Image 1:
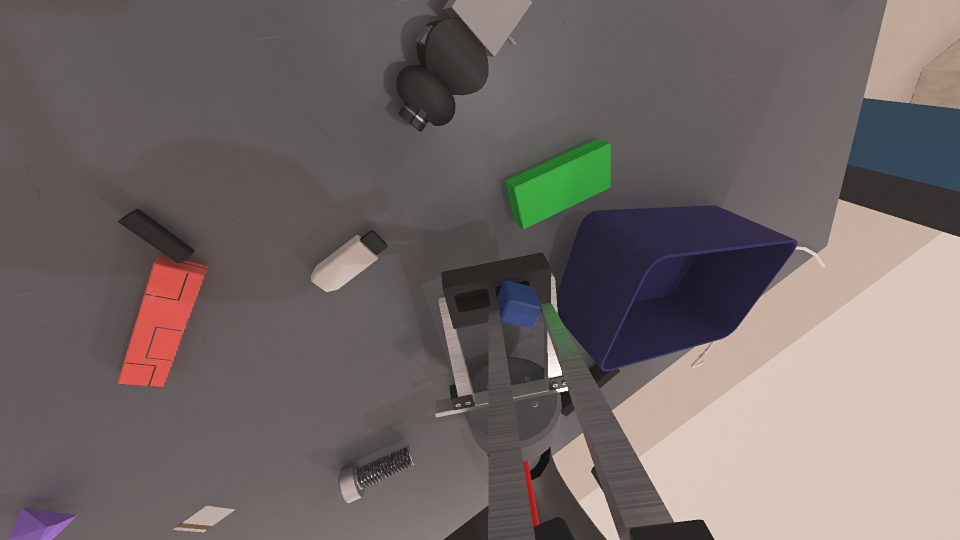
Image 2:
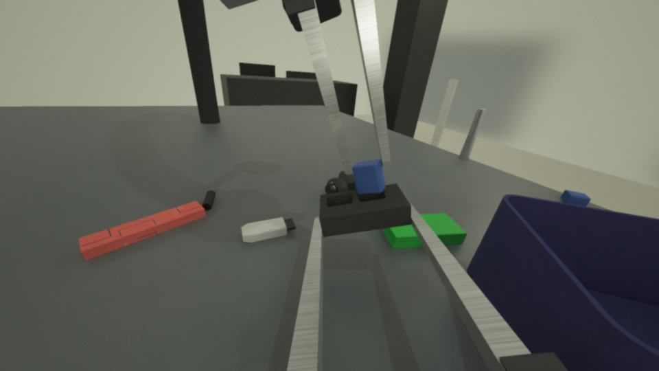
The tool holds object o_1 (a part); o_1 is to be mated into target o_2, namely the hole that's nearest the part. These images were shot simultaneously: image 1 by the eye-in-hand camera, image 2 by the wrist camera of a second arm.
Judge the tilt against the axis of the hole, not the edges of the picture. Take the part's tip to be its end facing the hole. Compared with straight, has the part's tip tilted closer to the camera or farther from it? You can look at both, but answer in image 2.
Closer to the camera.
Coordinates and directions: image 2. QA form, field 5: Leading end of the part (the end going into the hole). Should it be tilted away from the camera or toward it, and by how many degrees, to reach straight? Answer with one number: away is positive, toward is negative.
9°
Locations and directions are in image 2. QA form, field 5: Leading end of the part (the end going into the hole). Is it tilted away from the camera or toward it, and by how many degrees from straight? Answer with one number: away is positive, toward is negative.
-9°
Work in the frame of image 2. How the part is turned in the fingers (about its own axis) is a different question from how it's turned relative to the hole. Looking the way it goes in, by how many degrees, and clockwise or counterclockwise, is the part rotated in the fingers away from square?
It's rotated 26° clockwise away from square.
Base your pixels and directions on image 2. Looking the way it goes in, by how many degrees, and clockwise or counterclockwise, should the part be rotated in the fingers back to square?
It should be rotated 26° counterclockwise back to square.
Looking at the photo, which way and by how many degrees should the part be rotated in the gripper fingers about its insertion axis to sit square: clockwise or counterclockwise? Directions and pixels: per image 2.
counterclockwise, 26°
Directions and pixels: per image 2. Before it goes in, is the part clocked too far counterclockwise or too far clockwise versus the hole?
clockwise
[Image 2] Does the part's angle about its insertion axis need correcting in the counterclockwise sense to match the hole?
Yes.
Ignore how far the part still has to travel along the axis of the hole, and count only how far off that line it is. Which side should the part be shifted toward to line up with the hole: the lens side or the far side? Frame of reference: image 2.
the lens side
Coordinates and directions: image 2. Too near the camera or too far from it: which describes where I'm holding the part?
Too far from it.
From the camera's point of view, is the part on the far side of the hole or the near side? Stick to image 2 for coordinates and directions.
The far side
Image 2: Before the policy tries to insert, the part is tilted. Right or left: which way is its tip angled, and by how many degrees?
Right, 6 degrees
